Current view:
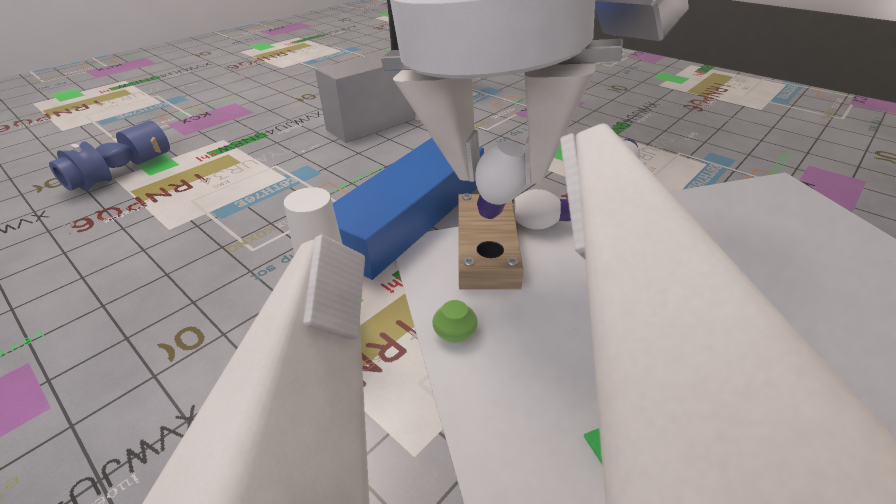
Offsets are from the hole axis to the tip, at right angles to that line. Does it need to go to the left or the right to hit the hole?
right

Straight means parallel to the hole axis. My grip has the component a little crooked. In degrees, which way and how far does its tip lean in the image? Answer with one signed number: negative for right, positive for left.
14°

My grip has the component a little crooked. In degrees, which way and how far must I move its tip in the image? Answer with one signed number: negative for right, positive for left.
-14°

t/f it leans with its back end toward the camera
true

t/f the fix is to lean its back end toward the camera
false

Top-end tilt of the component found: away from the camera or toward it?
The top end is tilted 3° toward the camera.

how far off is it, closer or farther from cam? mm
closer, 3.8 mm

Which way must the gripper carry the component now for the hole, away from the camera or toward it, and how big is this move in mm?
Away from the camera, 3.8 mm.
